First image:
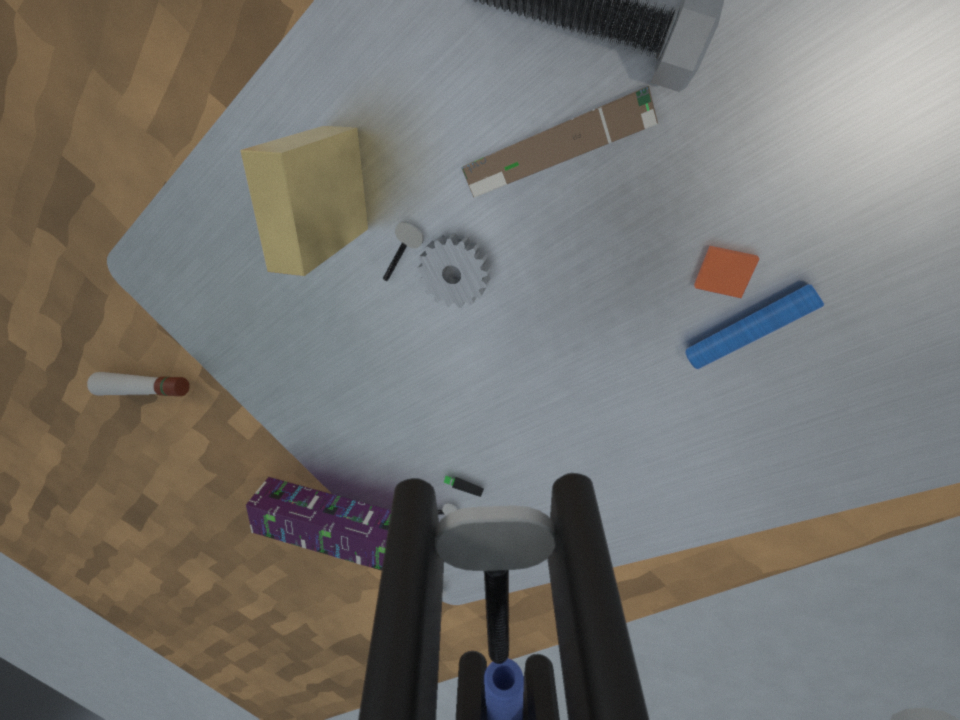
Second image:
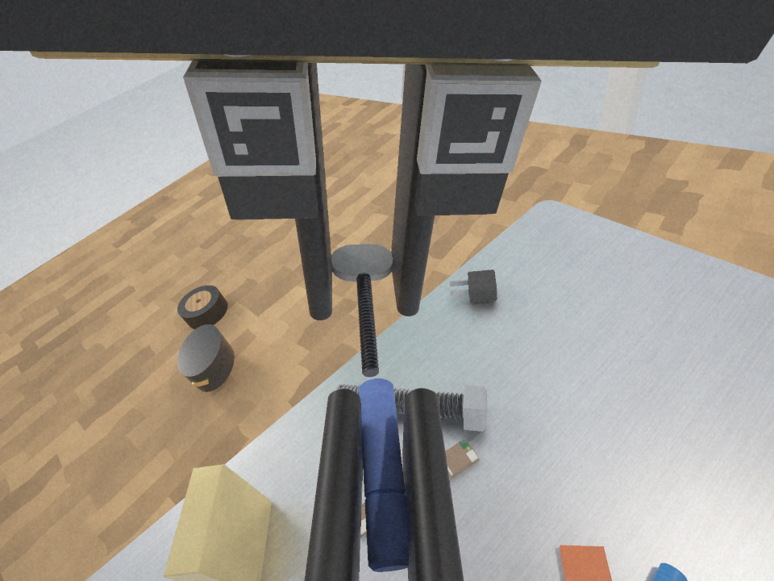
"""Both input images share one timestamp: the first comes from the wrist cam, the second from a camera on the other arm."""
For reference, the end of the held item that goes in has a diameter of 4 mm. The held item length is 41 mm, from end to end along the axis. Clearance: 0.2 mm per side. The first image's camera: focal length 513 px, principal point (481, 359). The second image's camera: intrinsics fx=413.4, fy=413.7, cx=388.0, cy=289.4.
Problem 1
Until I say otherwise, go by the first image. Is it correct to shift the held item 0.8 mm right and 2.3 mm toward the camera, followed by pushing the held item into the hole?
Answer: Yes. It's already straight, so go ahead.
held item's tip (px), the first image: (498, 653)
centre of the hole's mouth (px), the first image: (503, 677)
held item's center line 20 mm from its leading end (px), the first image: (497, 595)
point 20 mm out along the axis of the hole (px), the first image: (502, 623)
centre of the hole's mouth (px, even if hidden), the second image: (376, 386)
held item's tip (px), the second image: (370, 373)
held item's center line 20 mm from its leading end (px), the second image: (365, 303)
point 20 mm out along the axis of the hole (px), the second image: (369, 311)
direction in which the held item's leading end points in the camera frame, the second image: [0.09, 0.76, -0.65]
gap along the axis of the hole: 4.4 mm
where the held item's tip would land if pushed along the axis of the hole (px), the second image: (372, 391)
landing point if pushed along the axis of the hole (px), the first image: (499, 664)
